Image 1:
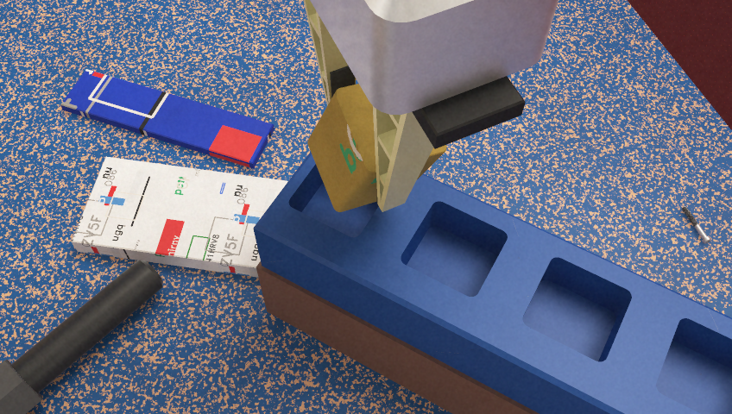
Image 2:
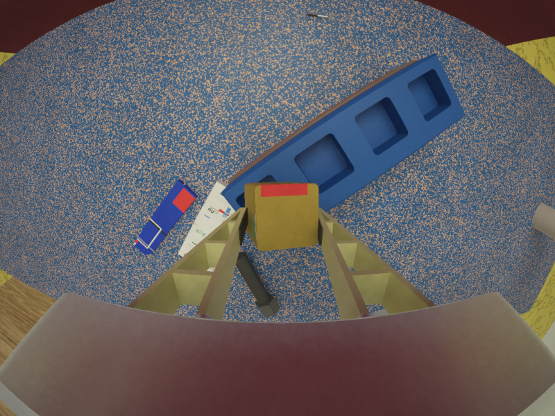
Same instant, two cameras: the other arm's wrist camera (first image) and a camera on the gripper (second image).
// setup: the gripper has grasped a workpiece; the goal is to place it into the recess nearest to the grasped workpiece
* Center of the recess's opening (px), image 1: x=341, y=192
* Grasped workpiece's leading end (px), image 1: x=357, y=165
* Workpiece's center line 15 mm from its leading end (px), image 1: x=368, y=150
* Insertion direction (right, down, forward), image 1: [-0.02, 0.52, 0.85]
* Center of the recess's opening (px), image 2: x=265, y=204
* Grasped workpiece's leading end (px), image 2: x=269, y=207
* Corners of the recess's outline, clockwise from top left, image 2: x=234, y=199, x=270, y=173, x=297, y=209, x=261, y=232
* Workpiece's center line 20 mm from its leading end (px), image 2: x=277, y=211
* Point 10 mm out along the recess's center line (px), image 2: x=264, y=208
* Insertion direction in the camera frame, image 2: [0.02, -0.32, 0.95]
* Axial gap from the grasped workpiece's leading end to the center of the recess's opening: 23 mm
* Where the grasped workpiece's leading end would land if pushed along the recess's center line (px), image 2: x=271, y=197
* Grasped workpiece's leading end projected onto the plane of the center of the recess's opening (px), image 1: x=357, y=195

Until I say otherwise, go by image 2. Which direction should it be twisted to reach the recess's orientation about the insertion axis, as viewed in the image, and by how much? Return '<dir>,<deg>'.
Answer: counterclockwise,36

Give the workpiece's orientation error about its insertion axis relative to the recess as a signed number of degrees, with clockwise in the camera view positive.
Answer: 36°

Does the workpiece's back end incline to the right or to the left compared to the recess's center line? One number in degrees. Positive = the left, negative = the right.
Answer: -14

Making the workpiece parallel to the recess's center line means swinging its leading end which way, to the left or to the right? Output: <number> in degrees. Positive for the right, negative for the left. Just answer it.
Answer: 14

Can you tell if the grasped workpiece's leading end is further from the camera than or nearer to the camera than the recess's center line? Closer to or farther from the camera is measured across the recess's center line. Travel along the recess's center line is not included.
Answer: Nearer

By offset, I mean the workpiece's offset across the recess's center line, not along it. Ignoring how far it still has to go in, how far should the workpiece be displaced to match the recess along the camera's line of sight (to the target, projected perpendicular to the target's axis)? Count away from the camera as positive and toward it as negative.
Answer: +6 mm

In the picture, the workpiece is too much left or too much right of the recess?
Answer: Too much right

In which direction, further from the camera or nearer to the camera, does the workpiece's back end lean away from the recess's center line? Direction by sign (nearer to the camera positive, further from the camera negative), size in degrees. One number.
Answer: 15

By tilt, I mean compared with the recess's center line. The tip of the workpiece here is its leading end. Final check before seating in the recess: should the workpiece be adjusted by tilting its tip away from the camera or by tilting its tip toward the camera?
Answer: It should be adjusted by tilting its tip 15° toward the camera.

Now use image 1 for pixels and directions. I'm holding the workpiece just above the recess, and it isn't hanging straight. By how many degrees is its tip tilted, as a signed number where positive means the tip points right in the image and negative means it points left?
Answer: -17°

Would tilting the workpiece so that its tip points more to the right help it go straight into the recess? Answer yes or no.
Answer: yes

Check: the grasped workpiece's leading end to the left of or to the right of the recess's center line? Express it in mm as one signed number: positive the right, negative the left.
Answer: 7

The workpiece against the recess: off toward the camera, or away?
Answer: toward the camera
